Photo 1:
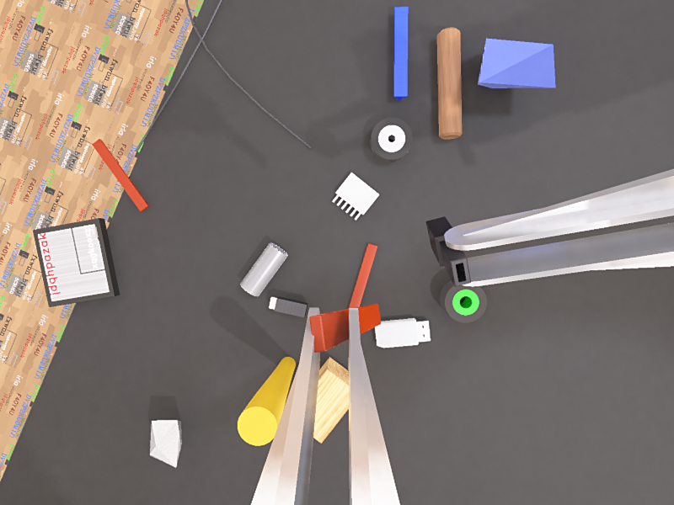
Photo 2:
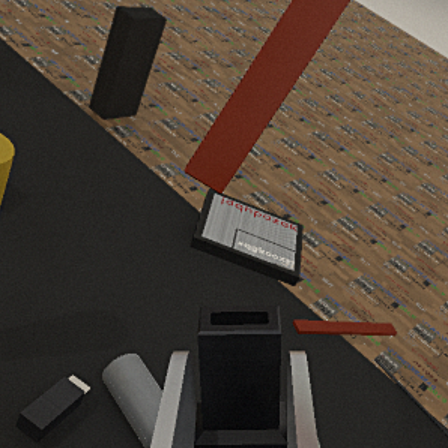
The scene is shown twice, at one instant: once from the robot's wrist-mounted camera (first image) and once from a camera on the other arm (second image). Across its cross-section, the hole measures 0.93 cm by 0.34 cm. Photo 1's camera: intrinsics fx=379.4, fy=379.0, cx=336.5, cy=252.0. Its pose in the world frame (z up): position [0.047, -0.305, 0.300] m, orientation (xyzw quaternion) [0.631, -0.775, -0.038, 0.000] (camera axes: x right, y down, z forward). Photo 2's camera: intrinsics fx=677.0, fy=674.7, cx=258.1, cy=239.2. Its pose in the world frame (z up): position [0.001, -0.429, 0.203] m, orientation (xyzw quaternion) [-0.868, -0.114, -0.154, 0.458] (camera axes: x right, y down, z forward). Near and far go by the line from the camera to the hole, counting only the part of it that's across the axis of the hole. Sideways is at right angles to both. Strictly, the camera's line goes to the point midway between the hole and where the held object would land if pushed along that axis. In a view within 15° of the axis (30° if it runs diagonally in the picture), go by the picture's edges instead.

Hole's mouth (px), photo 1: [460, 272]
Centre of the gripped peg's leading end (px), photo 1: [376, 314]
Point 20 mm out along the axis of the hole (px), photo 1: [475, 297]
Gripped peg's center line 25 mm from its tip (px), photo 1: [363, 318]
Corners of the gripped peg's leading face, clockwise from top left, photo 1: [371, 304], [378, 303], [381, 324], [374, 325]
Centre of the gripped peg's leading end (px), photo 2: [202, 181]
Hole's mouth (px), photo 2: [239, 318]
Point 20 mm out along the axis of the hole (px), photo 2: [237, 207]
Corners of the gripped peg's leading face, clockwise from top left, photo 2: [184, 167], [221, 190], [221, 195], [183, 172]
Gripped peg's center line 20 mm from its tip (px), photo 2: [255, 100]
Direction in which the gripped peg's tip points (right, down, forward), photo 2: [-0.55, 0.78, 0.30]
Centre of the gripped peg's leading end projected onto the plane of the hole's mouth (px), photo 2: [203, 203]
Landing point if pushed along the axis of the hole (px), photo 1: [375, 307]

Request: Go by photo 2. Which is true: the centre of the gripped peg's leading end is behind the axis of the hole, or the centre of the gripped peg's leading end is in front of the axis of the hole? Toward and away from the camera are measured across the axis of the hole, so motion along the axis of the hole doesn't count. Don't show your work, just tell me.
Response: Behind

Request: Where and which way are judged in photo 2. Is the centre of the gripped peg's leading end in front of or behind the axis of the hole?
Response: Behind

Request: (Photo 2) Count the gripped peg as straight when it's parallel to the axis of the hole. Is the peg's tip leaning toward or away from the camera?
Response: It's leaning toward the camera.

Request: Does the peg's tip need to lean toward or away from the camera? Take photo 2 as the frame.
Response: It needs to lean away from the camera.

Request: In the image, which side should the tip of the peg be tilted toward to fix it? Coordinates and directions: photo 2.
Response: Right

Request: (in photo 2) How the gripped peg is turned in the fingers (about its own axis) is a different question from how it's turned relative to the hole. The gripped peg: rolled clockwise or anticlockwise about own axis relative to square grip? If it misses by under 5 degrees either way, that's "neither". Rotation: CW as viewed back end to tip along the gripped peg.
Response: Anticlockwise
